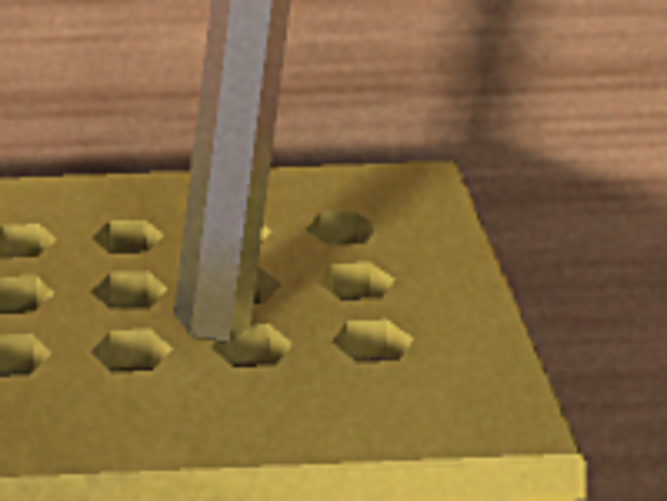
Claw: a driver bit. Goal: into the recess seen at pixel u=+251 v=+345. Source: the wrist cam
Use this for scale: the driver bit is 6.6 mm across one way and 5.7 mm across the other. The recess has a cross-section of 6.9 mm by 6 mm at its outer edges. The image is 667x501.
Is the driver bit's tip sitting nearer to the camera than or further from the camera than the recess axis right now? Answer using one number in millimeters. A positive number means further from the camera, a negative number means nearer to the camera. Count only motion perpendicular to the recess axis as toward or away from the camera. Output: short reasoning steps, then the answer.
Leading end at [211, 324], recess at [251, 345]
Gap along the axis ≈ 0.5 mm
Pushed straight in, it lands at [211, 330]
Its miss has a component of 15.4 px further from the camera
Scale that way ≈ 6.81 px/mm
Offset = 15.4 / 6.81 = 2.3 mm
Final answer: 2.3
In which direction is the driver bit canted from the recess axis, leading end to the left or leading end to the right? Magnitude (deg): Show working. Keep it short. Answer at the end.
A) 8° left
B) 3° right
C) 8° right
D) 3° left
Leading end at [211, 324]
20 mm back along its center line: [238, 100]
If it were straight, that would be at [205, 100]
The difference has a component of 33.5 px to the right
At about 11.92 px/mm, that's 33.5 / 11.92 = 2.8 mm
Its back end leans asin(2.8 / 20) = 8° that way, so its leading end points to the left
Final answer: A
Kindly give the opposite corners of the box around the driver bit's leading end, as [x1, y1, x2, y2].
[175, 303, 247, 345]
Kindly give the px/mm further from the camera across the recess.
6.9
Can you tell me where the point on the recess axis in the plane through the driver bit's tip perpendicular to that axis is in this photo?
[251, 339]
